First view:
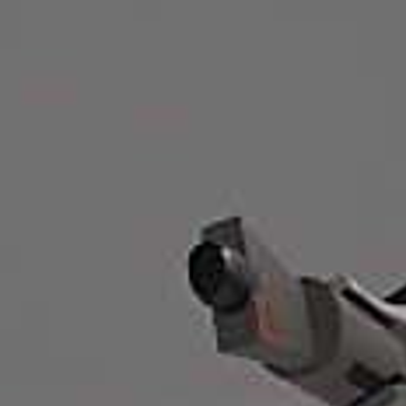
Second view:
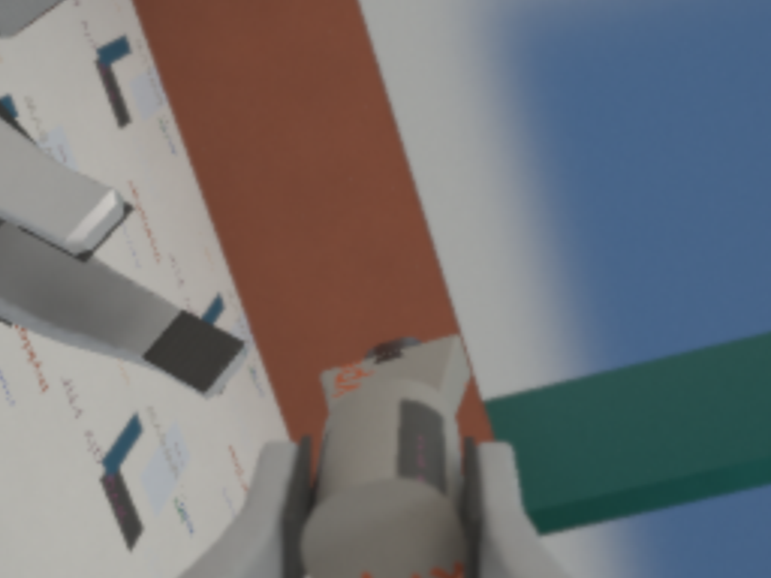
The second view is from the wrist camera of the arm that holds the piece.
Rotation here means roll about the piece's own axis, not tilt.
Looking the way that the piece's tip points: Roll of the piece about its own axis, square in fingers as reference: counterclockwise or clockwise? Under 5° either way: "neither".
counterclockwise
